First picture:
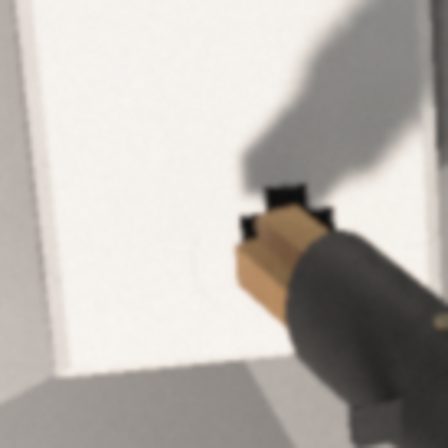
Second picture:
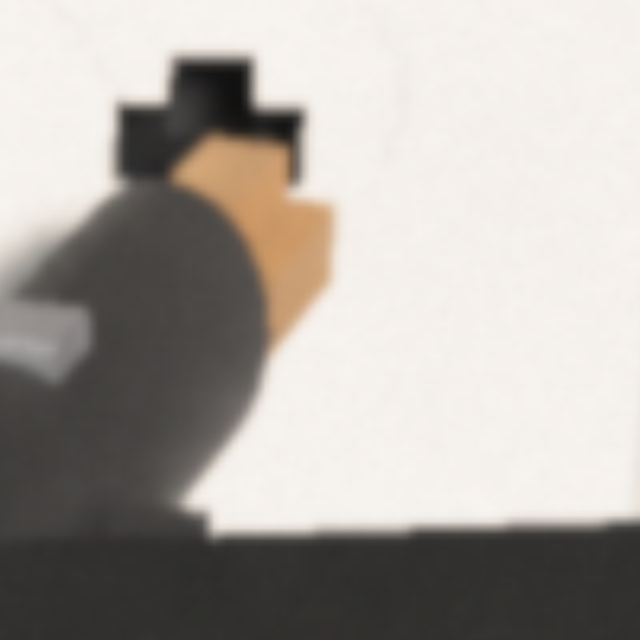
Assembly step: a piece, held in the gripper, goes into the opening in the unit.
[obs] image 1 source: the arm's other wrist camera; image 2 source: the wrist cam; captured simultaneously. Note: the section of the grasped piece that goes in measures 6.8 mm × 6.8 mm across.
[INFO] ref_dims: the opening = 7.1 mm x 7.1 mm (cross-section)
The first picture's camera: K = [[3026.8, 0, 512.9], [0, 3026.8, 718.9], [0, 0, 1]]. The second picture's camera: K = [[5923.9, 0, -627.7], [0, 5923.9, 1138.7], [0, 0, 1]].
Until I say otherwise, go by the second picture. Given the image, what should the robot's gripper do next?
Tilt the piece's rear end 16° right, pivoting on its leading end. Move the piece 1.5 mm left and 0.9 mm closer to the camera. Then guide it straight in.
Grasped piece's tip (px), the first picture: x=277, y=253
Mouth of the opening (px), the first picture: x=288, y=231
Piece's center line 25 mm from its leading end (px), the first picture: x=431, y=384
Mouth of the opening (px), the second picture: x=208, y=144
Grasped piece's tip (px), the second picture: x=246, y=228
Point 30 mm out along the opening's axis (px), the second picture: x=194, y=468
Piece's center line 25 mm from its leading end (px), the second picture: x=27, y=481
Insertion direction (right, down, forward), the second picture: [0.14, -0.50, 0.85]
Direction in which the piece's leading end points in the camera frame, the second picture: [0.41, -0.46, 0.79]
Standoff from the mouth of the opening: 6.2 mm
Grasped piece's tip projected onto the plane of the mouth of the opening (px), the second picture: x=247, y=166
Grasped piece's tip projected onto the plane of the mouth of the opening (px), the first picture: x=267, y=222
